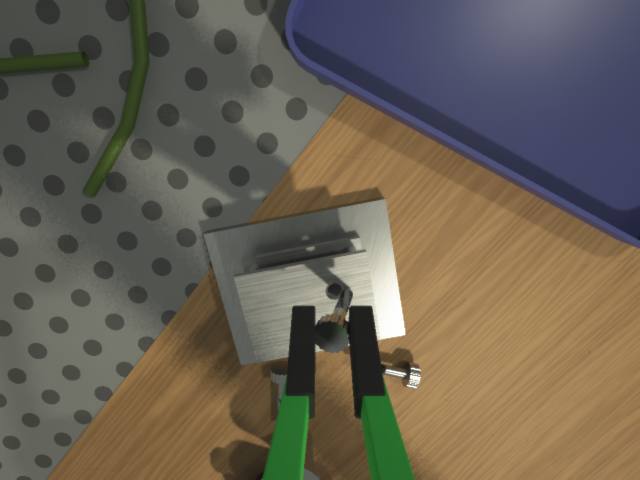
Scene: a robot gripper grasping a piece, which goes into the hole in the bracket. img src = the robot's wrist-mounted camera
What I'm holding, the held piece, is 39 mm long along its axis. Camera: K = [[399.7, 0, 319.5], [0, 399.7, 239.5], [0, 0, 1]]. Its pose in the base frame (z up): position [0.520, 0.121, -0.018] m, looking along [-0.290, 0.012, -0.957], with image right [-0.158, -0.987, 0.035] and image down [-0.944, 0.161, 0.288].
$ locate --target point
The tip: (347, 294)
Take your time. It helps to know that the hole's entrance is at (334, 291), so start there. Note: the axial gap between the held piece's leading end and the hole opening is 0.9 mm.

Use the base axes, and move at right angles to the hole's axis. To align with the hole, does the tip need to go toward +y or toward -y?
+y
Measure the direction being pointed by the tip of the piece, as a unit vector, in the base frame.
[-0.02, -0.26, -0.97]
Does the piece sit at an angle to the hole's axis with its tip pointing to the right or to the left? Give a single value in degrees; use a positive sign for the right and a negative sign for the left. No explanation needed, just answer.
15
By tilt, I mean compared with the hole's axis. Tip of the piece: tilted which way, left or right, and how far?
15° to the right
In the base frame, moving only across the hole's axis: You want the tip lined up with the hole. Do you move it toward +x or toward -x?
+x
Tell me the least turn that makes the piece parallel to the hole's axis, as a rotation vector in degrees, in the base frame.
[15, -1, 0]
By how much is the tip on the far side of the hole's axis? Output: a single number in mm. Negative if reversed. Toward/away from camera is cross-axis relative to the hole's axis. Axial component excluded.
2.4
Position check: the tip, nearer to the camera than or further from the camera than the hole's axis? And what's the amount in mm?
2.4 mm further
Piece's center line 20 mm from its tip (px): (339, 313)
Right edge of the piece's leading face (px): (353, 293)
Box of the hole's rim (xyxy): [327, 284, 342, 297]
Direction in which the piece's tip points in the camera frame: [0.23, -0.30, 0.93]
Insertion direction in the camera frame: [-0.04, -0.29, 0.96]
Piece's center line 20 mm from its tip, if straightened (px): (351, 313)
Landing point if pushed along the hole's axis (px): (347, 293)
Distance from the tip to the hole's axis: 6.0 mm
